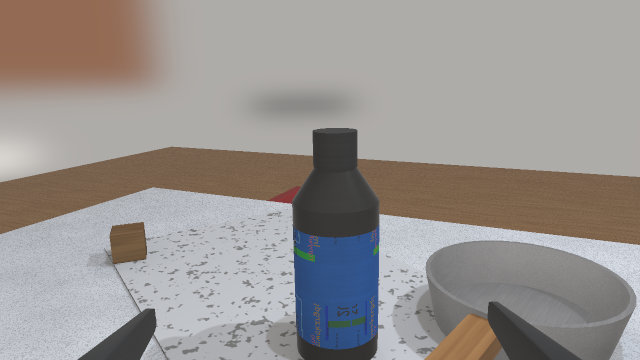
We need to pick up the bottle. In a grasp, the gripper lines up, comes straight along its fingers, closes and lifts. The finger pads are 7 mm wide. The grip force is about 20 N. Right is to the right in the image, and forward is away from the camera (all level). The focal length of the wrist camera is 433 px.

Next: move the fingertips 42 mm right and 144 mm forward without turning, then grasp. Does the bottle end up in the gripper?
No

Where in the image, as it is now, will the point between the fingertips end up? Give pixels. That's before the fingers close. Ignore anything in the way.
(387, 190)
